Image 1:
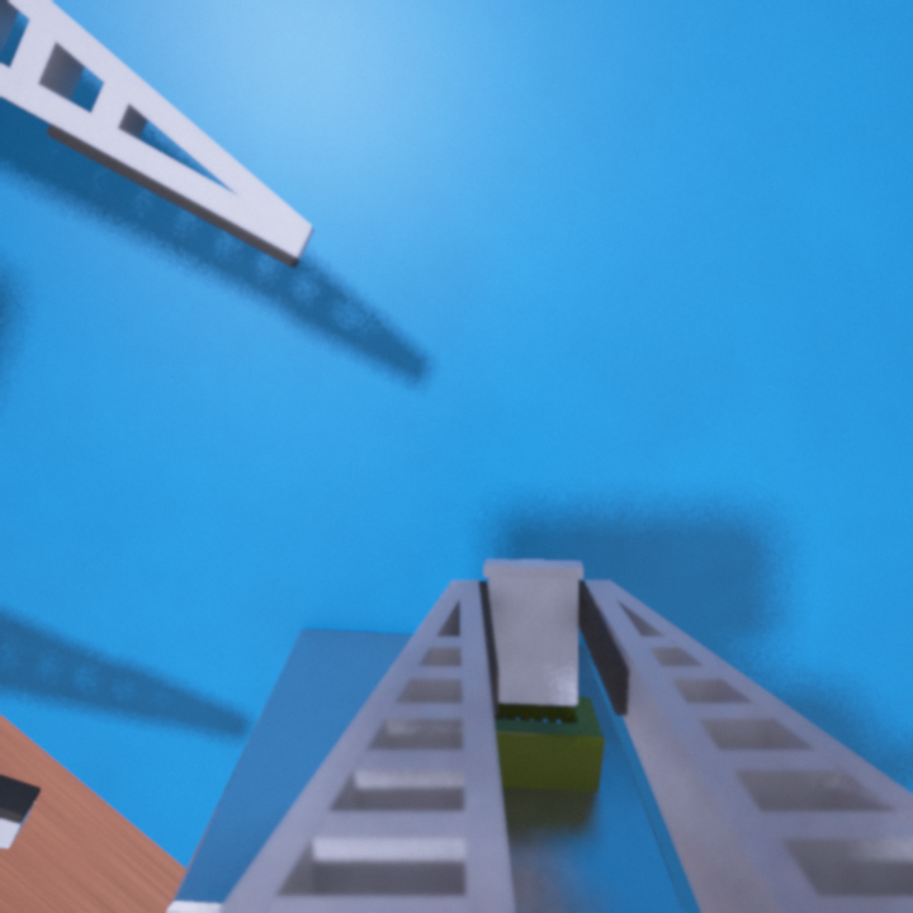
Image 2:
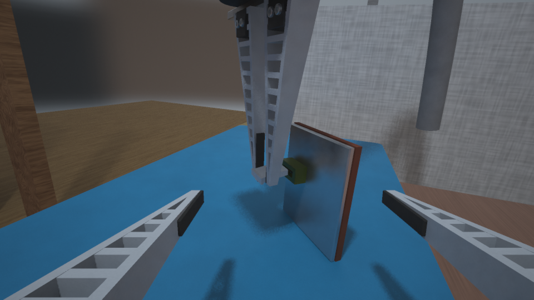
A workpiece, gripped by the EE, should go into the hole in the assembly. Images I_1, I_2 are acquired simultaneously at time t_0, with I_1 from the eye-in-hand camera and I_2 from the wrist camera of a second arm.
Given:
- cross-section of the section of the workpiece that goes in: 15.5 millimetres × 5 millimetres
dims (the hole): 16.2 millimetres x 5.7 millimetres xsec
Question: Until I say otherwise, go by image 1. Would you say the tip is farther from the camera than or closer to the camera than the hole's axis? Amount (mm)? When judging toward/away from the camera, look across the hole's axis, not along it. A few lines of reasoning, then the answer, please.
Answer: Image 1: tip at (532, 698), hole at (532, 712)
Image 2: tip at (282, 167), hole at (287, 171)
Let g be the gap along the axis, d the offset away from image 1's camera, and s the offset to the right in image 1
s ≈ -0.2 mm
In image 1 it looks 2.3 mm out along the axis: 0.85 g + 0.52 d = 2.3
In image 2 it looks -2.9 mm across the axis (down is positive): 0.82 d - 0.57 s = -2.9
Solving: g = 5.0 mm, d = -3.7 mm
Answer: 3.7 mm closer
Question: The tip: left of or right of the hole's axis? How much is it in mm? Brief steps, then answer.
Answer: Tip at (532, 698), hole at (532, 712)
Gap along the axis ≈ 5.0 mm
Pushed straight in, it lands at (530, 723)
Its miss has a component of 1.3 px left
Scale that way ≈ 5.55 px/mm
Offset = 1.3 / 5.55 = 0.2 mm
Answer: 0.2 mm left
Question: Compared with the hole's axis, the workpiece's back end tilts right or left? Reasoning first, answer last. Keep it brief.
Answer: Tip at (532, 698)
20 mm back along its center line: (533, 588)
If it were straight, that would be at (542, 594)
The difference has a component of 9.9 px left
At about 5.8 px/mm, that's 9.9 / 5.8 = 1.7 mm
Its back end leans asin(1.7 / 20) = 5° that way, so its tip points right
Answer: left
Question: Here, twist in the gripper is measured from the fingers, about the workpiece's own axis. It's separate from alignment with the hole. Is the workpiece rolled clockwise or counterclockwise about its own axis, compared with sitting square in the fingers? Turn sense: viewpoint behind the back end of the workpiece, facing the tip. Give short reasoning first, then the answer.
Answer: Across its tip, its midline runs from (488, 697) to (576, 700)
Square in the fingers, that would run from (488, 699) to (575, 698)
So it's rolled about 6° clockwise
Answer: clockwise
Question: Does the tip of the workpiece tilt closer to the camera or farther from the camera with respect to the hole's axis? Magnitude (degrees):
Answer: 8 degrees closer
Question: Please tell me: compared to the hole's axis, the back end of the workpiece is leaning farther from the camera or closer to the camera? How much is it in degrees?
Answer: 8 degrees farther
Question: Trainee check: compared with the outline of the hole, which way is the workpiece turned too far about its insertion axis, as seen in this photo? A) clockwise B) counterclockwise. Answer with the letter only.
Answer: A
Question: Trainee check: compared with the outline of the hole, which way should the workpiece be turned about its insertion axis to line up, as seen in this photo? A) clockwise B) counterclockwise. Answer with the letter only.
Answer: B
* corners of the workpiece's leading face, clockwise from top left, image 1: (489, 691), (575, 695), (577, 706), (488, 702)
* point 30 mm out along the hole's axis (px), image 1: (547, 559)
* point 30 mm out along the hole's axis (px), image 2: (253, 175)
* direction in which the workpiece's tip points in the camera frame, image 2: [0.88, -0.24, 0.42]
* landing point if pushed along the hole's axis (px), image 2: (288, 167)
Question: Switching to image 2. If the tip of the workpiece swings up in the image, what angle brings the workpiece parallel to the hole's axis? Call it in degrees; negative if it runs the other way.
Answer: -9
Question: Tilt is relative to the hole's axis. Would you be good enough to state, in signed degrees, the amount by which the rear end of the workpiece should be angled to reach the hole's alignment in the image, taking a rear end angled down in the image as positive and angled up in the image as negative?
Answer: -9°
